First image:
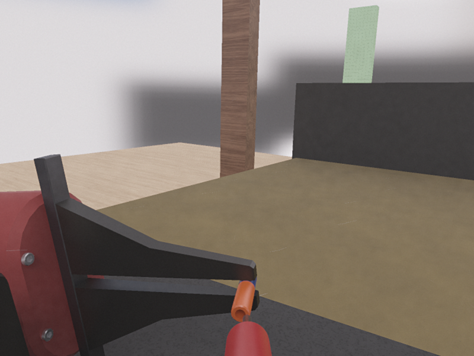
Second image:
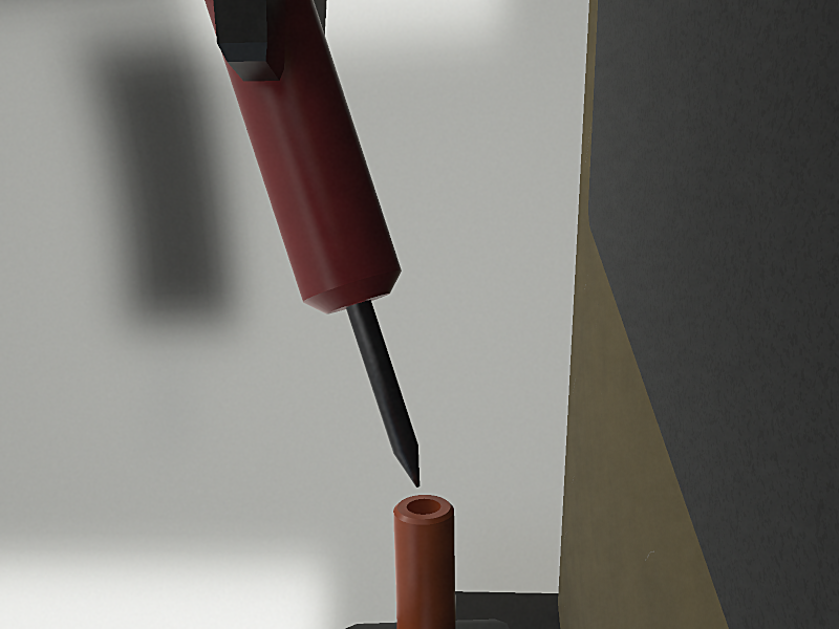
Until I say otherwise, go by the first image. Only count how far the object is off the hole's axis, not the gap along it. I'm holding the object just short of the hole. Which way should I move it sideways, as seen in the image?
Left.
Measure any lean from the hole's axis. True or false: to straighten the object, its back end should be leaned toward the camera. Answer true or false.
false
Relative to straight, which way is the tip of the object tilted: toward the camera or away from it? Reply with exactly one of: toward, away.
away
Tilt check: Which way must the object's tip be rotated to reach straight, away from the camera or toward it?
The tip must be rotated 18.8° toward the camera.
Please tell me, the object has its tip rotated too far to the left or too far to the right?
Too far to the left.
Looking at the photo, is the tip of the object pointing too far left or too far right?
It's pointing too far left.
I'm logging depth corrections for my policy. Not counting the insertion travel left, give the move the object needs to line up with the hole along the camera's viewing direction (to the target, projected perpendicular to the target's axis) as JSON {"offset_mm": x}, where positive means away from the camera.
{"offset_mm": 1.2}
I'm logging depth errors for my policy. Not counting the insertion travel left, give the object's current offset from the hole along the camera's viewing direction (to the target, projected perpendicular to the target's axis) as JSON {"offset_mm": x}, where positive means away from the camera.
{"offset_mm": -1.2}
